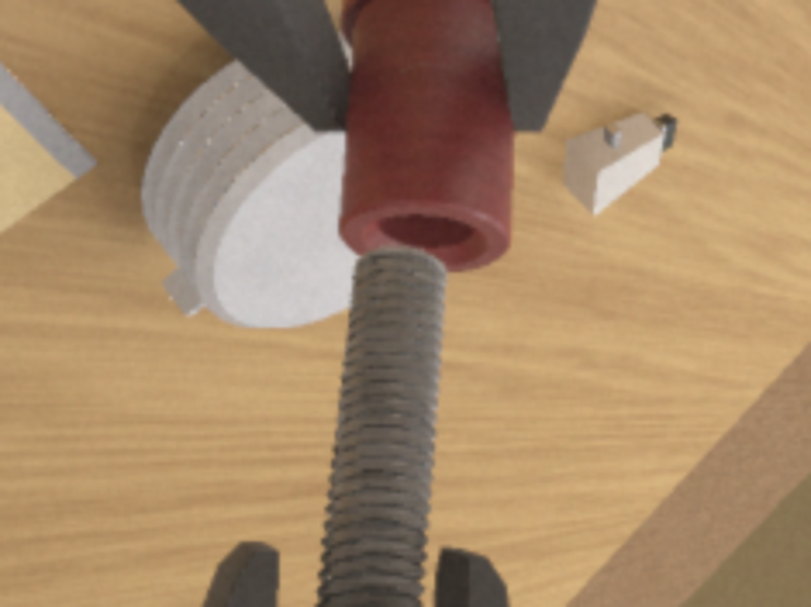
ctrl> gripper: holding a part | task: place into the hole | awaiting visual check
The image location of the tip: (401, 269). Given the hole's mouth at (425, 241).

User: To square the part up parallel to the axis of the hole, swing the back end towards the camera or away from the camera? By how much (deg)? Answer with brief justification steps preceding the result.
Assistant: If it were straight, the part would be seen about 67° from end-on
It's seen about 58° from end-on
Its back end leans 67 - 58 = 9° towards the camera, so its tip points away from the camera
So: Away, 9°

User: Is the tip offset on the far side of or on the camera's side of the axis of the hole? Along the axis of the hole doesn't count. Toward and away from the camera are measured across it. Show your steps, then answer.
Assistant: Tip at (401, 269), hole at (425, 241)
Gap along the axis ≈ 9.0 mm
Pushed straight in, it lands at (407, 173)
Its miss has a component of 66.5 px towards the camera
Scale that way ≈ 4.68 px/mm
Offset = 66.5 / 4.68 = 14.2 mm
So: Camera's side

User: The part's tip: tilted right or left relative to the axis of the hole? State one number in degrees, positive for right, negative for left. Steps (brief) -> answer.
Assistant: Tip at (401, 269)
20 mm back along its center line: (380, 489)
If it were straight, that would be at (386, 502)
The difference has a component of 5.9 px left
At about 13.05 px/mm, that's 5.9 / 13.05 = 0.5 mm
Its back end leans asin(0.5 / 20) = 1° that way, so its tip points right
So: +1

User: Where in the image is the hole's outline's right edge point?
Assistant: (473, 245)

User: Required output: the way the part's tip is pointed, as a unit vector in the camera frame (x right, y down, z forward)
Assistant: [0.00, -0.88, 0.48]

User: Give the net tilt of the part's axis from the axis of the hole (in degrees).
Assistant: 10°
